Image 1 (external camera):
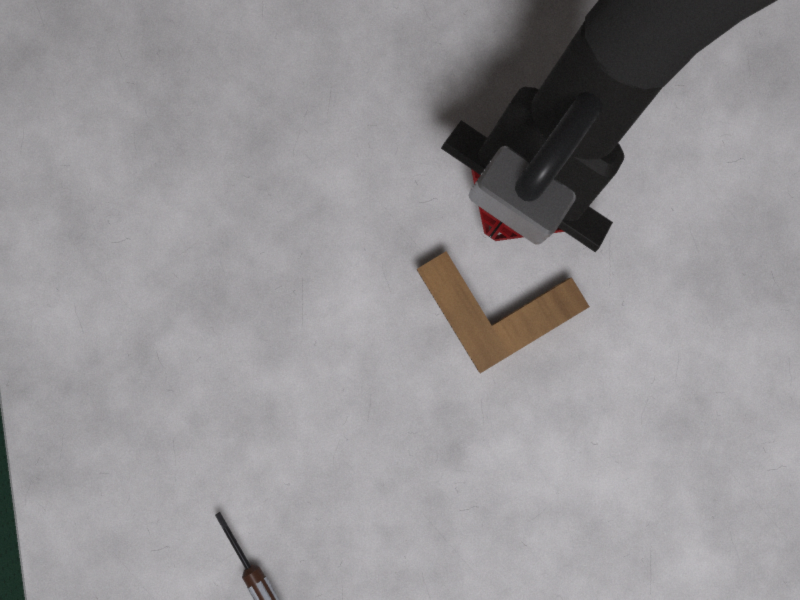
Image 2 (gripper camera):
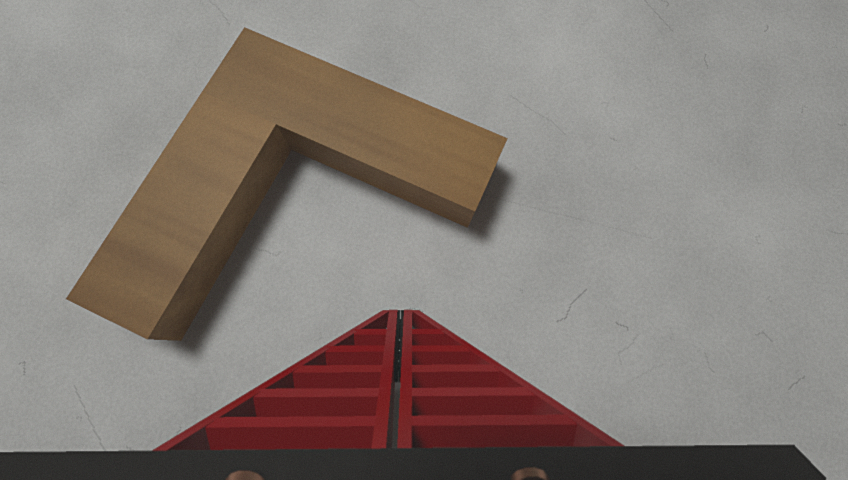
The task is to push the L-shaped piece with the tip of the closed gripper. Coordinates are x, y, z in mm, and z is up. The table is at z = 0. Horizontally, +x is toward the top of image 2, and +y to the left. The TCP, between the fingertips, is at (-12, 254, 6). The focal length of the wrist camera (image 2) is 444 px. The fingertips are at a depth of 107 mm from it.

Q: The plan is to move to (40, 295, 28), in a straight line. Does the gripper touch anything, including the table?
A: No
